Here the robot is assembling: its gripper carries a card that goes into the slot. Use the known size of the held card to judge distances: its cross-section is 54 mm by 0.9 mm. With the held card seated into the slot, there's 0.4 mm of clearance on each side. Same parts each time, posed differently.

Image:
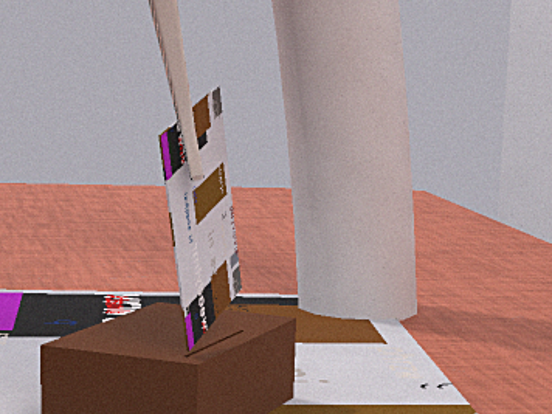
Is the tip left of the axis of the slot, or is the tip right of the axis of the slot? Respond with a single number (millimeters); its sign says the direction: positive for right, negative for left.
0.0

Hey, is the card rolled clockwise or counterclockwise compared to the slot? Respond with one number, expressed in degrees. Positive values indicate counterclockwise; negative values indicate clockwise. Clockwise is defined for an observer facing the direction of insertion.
1

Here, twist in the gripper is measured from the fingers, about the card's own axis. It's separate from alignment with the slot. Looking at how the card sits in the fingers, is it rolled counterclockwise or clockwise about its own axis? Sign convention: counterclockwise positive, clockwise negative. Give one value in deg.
-28

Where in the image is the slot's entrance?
(215, 343)

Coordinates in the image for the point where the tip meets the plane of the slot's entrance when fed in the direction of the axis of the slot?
(215, 343)

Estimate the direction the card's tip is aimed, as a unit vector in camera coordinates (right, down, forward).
[0.02, 0.86, 0.51]

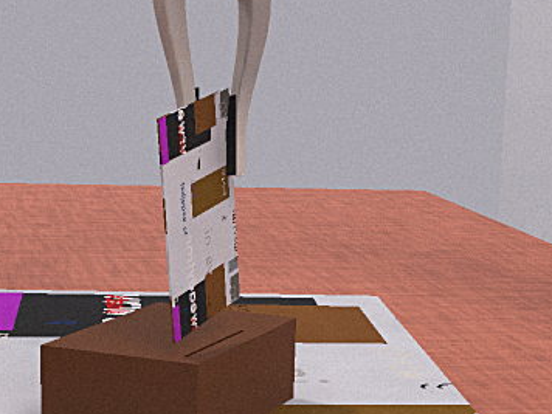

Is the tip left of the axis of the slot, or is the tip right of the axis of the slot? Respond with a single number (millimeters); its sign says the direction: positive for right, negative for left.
-3.0

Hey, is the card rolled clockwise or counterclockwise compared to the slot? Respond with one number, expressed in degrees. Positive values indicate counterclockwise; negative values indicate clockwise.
-3

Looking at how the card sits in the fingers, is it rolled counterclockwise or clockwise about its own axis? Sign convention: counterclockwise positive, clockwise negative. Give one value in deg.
22

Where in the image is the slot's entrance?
(215, 343)

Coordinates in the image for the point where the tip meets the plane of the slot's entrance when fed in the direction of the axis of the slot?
(207, 343)

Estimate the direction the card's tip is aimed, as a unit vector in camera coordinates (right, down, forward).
[-0.02, 0.91, 0.41]

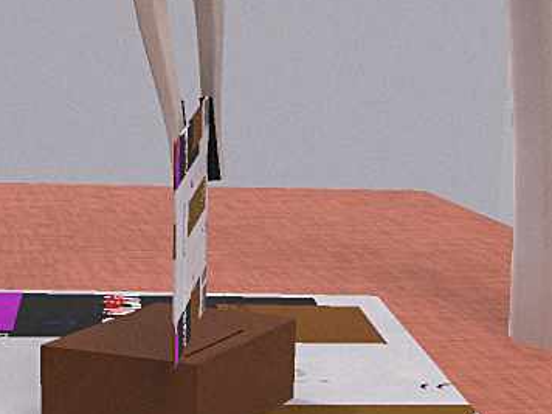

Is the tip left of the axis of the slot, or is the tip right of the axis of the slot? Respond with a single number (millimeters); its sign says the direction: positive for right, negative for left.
-9.6

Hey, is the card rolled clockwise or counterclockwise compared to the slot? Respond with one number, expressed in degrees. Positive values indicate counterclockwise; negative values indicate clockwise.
13

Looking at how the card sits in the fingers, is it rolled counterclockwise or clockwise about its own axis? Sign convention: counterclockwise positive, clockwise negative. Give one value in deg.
12

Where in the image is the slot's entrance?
(215, 343)

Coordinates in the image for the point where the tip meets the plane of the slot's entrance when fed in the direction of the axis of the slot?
(189, 356)

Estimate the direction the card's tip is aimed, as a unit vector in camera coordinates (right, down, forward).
[-0.10, 0.87, 0.48]

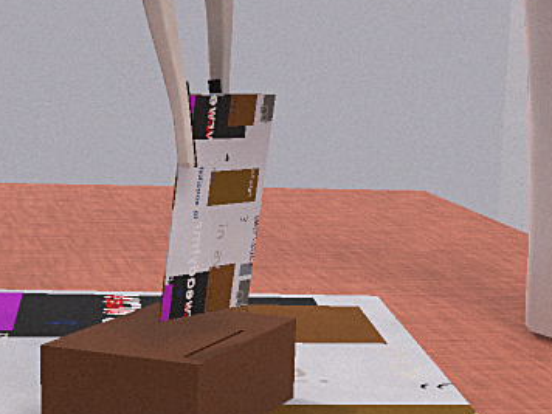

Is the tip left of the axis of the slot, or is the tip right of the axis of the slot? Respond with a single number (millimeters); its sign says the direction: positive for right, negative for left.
-4.3

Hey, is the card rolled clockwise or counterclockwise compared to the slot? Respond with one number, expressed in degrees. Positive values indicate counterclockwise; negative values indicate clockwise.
-14

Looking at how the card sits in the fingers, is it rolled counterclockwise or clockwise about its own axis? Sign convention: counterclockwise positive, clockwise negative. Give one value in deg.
-14

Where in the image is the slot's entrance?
(215, 343)

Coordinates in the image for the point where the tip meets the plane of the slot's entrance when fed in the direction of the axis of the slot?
(204, 341)

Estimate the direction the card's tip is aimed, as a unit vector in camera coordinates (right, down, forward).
[-0.17, 0.94, 0.29]

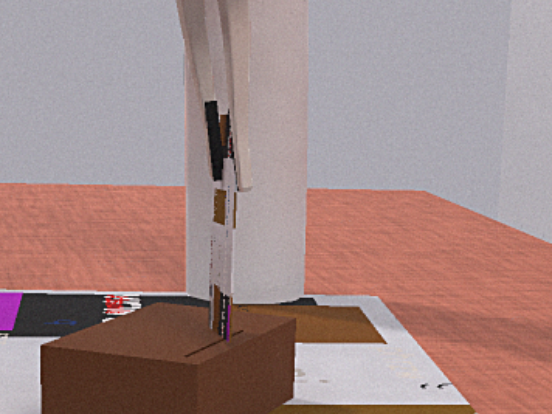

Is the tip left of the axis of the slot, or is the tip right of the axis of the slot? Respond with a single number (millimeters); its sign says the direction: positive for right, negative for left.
1.5

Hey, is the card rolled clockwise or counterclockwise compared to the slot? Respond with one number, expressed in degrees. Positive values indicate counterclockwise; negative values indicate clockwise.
33

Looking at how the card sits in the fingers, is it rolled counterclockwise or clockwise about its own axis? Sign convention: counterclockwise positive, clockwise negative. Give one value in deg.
-9

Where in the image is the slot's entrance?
(215, 343)

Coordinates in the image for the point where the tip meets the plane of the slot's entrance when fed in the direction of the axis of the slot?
(219, 341)

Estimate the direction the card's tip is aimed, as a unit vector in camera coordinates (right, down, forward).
[-0.06, 0.99, 0.15]

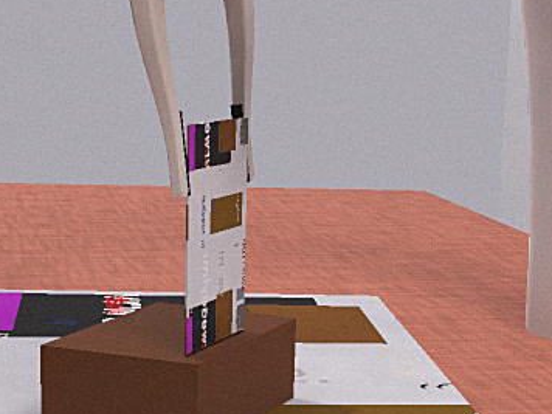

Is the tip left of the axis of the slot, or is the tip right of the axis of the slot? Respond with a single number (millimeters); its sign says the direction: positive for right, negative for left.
0.0

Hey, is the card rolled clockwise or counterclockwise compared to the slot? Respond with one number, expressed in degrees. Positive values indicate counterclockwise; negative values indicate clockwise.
0

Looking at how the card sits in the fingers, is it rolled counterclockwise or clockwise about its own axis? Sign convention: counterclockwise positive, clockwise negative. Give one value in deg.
0

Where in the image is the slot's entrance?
(215, 343)

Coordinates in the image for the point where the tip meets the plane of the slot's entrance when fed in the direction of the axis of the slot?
(215, 343)

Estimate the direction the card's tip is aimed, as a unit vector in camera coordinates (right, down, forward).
[-0.06, 0.97, 0.25]

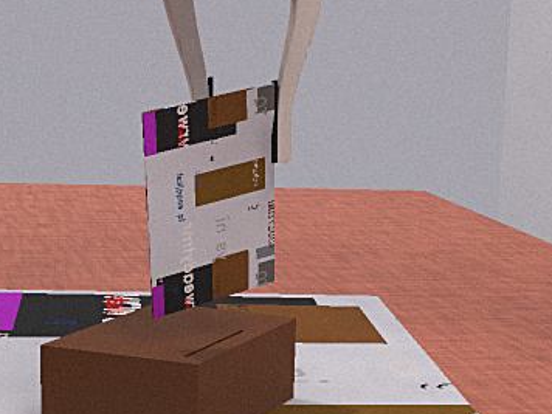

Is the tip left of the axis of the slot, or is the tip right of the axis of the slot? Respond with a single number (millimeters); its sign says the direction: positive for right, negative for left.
-0.4

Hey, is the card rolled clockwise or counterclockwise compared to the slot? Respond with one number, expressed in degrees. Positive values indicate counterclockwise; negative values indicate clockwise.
-36

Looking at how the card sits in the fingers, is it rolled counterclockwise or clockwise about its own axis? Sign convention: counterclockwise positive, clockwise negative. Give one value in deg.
18

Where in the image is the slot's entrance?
(215, 343)

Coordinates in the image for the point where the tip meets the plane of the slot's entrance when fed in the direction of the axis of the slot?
(214, 341)

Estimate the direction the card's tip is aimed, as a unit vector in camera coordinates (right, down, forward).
[-0.08, 0.81, 0.58]

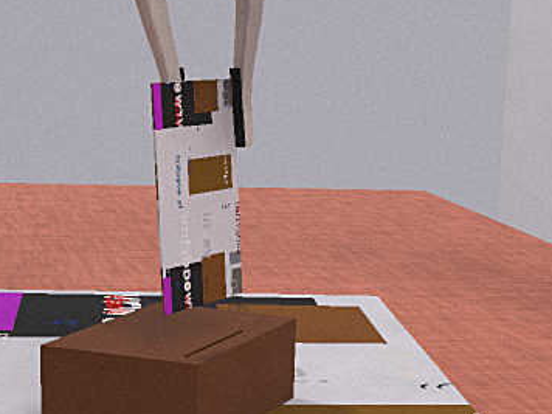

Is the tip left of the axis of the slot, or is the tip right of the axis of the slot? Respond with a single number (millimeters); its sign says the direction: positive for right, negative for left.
-4.5

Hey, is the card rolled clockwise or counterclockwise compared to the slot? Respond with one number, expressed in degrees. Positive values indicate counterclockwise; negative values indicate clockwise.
-9

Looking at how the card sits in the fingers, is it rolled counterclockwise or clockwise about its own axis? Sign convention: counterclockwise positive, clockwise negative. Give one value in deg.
10

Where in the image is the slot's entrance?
(215, 343)

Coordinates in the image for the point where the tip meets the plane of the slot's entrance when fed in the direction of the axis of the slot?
(203, 341)

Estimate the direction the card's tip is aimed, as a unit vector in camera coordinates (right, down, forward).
[0.00, 0.97, 0.24]
